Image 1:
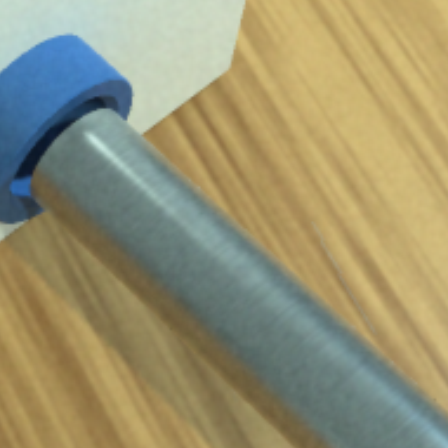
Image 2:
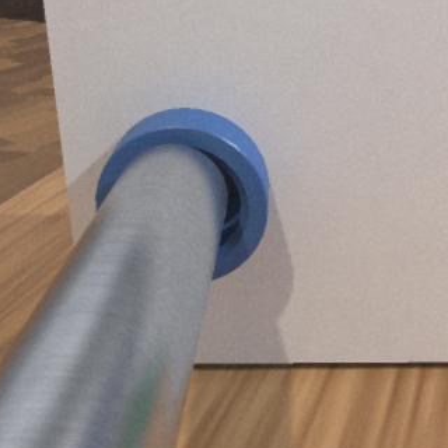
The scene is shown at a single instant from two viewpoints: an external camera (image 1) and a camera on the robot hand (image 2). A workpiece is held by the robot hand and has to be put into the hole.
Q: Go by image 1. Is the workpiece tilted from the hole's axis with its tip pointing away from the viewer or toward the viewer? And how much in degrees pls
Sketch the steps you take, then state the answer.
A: If it were straight, the workpiece would be seen about 69° from end-on
It's seen about 66° from end-on
Its rear end leans 69 - 66 = 3° toward the viewer, so its tip points away from the viewer
Answer: 3 degrees away
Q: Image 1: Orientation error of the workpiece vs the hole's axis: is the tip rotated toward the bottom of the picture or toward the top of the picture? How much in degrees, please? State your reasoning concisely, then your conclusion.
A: Tip at [74, 155]
50 mm back along its center line: [256, 324]
If it were straight, that would be at [257, 327]
The difference has a component of 1.7 px toward the top of the picture
At about 5.41 px/mm, that's 1.7 / 5.41 = 0.3 mm
Its rear end leans asin(0.3 / 50) = 0° that way
Answer: 0 degrees
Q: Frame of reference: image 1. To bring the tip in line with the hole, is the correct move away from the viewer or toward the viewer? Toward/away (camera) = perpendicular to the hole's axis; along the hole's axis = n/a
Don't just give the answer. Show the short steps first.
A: Image 1: tip at [74, 155], hole at [64, 152]
Image 2: tip at [173, 196], hole at [181, 209]
Let g be the gap along the axis, d the offset away from image 1's camera, and s the offset downward in image 1
s ≈ -1.0 mm
In image 1 it looks 1.8 mm out along the axis: 0.93 g + 0.36 d = 1.8
In image 2 it looks -2.5 mm across the axis (right is positive): 0.69 d - 0.72 s = -2.5
Solving: g = 3.7 mm, d = -4.7 mm
Answer: away
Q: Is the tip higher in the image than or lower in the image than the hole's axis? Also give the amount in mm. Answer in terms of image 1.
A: 1.0 mm higher
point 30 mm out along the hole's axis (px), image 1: [170, 252]
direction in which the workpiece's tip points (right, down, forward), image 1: [-0.64, -0.64, 0.44]
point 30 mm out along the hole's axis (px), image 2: [162, 274]
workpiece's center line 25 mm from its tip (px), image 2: [153, 244]
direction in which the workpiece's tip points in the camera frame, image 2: [0.02, -0.34, 0.94]
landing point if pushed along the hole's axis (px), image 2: [175, 190]
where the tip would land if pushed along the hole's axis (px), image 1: [61, 143]
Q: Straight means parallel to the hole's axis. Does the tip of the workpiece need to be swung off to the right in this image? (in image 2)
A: No.
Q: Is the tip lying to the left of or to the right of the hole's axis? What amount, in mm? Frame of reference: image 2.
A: 2.6 mm left
